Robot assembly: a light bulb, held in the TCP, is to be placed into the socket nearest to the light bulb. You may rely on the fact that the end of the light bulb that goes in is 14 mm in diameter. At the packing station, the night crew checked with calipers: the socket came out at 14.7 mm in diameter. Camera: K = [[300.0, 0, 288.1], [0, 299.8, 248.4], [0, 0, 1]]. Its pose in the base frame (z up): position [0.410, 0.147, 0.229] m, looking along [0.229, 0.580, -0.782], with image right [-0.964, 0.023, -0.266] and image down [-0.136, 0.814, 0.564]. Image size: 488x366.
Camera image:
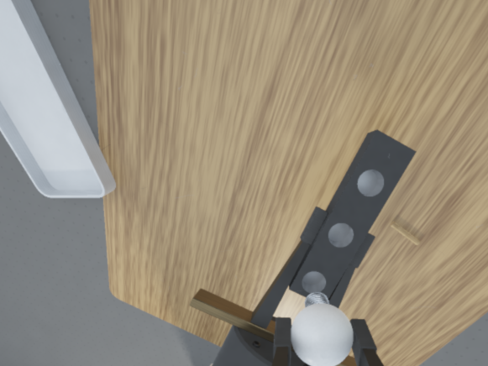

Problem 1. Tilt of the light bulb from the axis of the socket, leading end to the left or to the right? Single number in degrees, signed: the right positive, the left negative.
1
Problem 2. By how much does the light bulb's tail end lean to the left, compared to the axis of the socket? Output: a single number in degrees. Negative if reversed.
1
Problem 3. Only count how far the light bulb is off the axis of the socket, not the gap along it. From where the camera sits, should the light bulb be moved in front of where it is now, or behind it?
in front
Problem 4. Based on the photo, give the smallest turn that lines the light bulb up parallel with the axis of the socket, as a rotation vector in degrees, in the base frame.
[3, 0, 1]
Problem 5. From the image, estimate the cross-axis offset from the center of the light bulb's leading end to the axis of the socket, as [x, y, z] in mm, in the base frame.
[1.0, -5.3, -1.6]
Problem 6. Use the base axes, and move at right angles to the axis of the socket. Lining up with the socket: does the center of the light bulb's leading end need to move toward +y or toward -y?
-y
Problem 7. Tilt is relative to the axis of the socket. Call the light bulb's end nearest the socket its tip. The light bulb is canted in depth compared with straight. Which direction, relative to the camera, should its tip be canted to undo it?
Away from the camera
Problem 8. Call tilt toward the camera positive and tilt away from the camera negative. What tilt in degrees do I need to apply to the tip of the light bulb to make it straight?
-3°
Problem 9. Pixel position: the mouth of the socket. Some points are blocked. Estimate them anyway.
(313, 282)
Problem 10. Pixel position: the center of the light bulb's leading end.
(316, 302)
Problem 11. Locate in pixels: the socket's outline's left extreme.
(302, 284)
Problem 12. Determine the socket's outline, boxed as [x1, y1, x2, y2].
[301, 271, 325, 293]
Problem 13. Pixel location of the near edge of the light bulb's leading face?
(314, 291)
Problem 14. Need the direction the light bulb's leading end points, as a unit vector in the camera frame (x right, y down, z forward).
[0.01, -0.32, 0.95]
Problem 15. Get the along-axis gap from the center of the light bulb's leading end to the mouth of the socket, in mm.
15.3 mm
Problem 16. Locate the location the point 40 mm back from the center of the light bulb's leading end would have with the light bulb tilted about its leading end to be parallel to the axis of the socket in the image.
(323, 342)
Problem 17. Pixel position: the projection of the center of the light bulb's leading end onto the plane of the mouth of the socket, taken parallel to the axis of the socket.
(314, 291)
